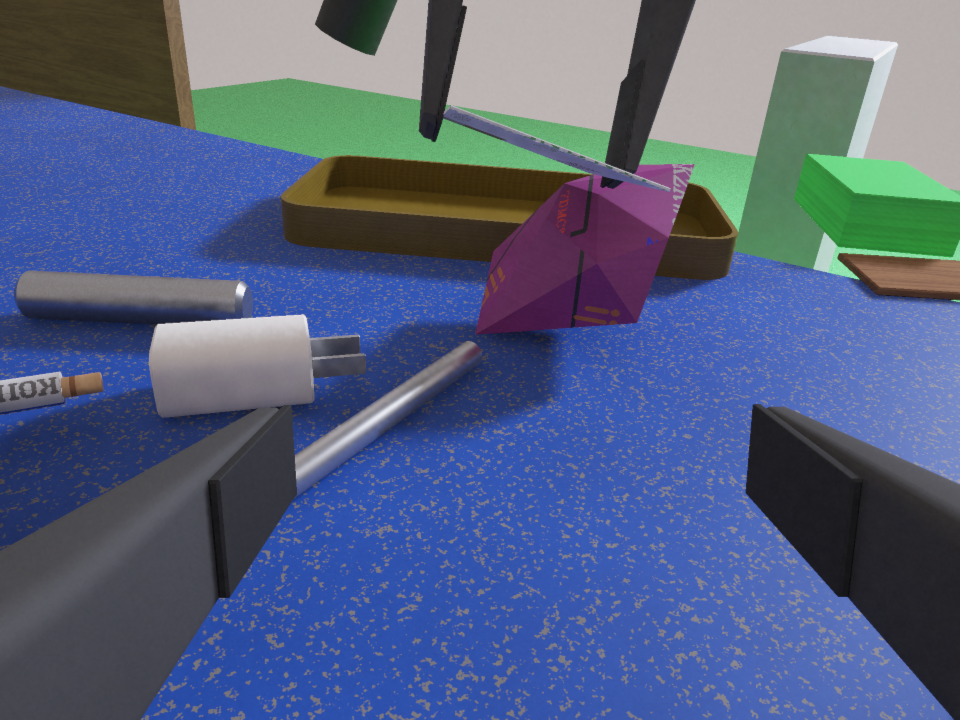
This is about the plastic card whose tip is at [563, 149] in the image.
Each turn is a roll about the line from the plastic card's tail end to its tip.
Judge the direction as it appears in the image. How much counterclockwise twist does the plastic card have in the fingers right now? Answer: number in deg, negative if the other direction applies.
-5
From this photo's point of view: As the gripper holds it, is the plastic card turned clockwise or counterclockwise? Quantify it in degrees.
Clockwise, 5°
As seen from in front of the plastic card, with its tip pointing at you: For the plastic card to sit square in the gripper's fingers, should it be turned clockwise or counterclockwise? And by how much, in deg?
Counterclockwise, 5°
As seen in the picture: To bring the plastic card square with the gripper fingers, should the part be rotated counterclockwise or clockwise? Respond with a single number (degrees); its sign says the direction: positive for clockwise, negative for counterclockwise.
-5
